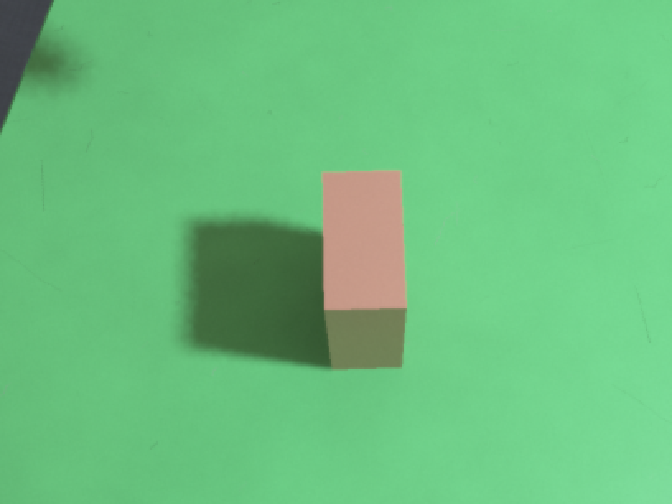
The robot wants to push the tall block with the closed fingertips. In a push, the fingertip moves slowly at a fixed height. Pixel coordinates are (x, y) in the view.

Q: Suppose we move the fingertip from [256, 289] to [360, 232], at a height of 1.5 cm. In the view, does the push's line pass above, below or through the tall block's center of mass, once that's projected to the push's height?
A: Above it

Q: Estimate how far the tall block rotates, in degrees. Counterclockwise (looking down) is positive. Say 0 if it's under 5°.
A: -33
